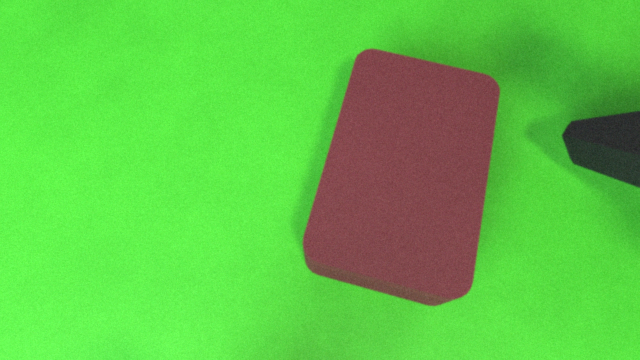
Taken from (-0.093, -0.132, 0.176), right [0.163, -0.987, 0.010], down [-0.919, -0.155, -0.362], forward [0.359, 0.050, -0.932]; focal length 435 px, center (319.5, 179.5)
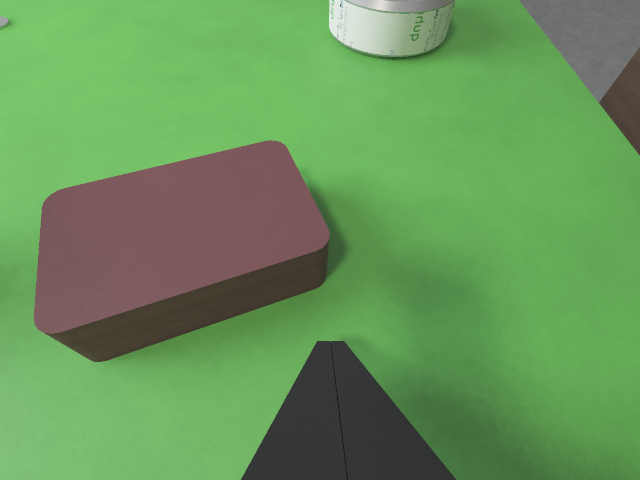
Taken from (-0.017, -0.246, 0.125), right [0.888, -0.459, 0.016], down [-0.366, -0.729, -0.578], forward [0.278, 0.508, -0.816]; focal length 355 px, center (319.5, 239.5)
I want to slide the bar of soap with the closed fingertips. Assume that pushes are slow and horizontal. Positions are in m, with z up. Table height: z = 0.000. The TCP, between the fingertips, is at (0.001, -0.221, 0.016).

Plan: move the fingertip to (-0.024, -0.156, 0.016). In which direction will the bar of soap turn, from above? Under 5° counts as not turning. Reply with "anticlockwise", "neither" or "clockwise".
neither

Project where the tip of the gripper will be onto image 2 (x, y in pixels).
(189, 239)
